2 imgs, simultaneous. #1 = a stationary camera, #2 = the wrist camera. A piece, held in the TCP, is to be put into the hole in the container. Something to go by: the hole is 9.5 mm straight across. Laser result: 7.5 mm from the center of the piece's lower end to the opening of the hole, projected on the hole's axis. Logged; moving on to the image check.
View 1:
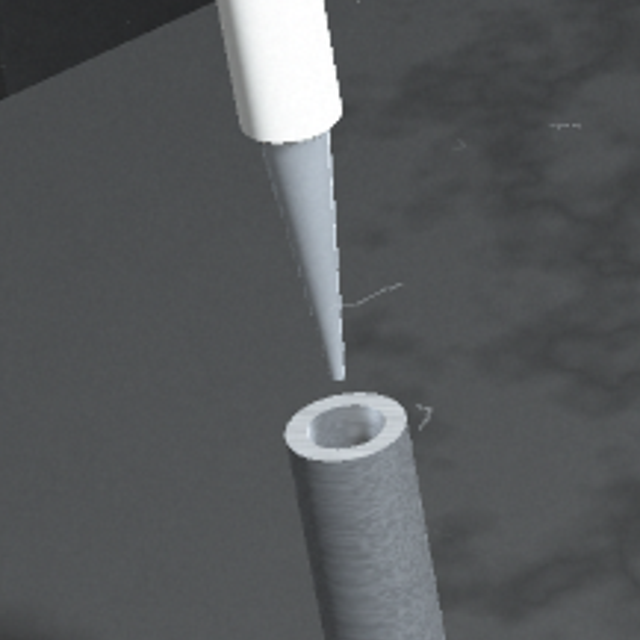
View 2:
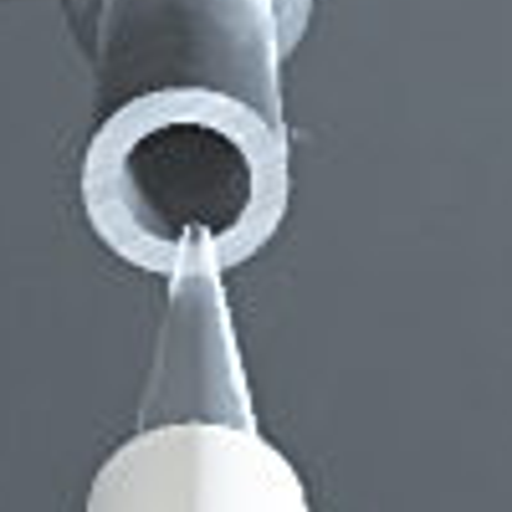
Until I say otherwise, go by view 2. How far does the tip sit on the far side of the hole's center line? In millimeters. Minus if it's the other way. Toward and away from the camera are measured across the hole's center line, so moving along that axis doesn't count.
0.3

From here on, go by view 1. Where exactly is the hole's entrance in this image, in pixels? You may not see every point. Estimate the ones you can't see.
(345, 426)

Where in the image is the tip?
(337, 377)

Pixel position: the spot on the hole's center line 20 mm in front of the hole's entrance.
(319, 284)

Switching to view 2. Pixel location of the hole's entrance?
(185, 183)

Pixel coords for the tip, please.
(196, 234)

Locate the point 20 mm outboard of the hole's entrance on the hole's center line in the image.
(184, 316)

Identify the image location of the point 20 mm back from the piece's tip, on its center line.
(195, 378)

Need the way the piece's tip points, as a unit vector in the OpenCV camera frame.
[0.00, -0.34, 0.94]

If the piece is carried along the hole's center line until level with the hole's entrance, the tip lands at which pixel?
(196, 187)

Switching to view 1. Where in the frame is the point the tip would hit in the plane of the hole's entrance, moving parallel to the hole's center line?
(347, 430)

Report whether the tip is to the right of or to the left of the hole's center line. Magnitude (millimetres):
0.2 mm right
